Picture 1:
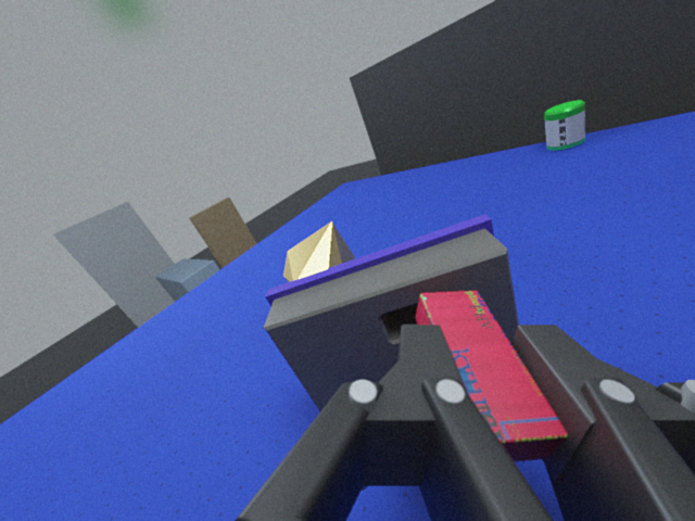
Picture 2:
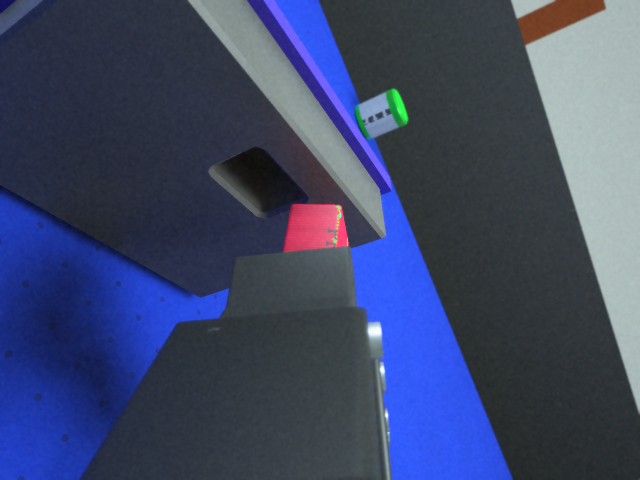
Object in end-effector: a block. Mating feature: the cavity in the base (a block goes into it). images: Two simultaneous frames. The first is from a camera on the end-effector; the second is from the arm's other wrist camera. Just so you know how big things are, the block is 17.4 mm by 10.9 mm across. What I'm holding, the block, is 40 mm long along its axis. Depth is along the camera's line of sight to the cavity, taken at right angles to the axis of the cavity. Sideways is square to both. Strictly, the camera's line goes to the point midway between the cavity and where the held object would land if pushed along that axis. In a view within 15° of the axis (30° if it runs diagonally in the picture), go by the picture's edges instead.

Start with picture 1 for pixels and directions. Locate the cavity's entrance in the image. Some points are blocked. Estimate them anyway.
(412, 322)

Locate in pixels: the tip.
(445, 304)

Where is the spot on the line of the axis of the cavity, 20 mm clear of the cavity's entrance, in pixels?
(425, 367)

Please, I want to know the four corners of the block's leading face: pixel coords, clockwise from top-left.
(420, 292), (478, 290), (468, 315), (415, 318)

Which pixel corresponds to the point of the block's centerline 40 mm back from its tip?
(515, 449)

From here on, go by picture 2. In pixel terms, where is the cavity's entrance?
(260, 186)

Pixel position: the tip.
(321, 225)

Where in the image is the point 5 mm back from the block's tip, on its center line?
(319, 244)

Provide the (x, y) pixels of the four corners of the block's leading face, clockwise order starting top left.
(290, 203), (341, 204), (349, 244), (304, 243)

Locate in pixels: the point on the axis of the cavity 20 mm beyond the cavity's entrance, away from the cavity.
(255, 261)

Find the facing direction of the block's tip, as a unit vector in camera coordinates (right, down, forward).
[0.12, -0.87, 0.48]

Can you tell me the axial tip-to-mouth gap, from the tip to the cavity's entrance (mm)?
7 mm

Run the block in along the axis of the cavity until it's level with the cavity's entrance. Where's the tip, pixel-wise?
(320, 200)

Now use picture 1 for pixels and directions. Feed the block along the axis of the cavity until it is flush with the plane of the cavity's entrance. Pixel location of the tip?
(439, 291)

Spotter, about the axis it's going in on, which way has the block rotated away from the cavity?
Clockwise

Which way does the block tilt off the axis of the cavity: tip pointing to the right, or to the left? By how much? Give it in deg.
0°

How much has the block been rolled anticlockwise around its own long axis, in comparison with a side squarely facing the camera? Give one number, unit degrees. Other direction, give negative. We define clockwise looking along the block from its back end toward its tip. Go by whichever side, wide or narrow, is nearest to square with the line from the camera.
-29

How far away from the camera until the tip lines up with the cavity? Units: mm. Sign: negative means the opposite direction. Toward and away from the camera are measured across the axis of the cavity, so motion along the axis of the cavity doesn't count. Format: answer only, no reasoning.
9

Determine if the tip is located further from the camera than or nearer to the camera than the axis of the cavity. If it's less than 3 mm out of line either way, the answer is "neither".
nearer

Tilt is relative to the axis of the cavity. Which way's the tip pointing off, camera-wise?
Toward the camera.

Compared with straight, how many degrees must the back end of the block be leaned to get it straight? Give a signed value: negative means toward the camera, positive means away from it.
-10°

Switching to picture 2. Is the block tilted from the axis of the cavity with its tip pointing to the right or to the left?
right

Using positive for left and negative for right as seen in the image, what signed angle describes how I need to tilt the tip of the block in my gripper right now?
8°

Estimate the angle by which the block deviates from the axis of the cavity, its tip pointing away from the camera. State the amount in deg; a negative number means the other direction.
-6

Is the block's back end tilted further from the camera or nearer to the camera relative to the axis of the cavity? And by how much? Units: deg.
further, 6°
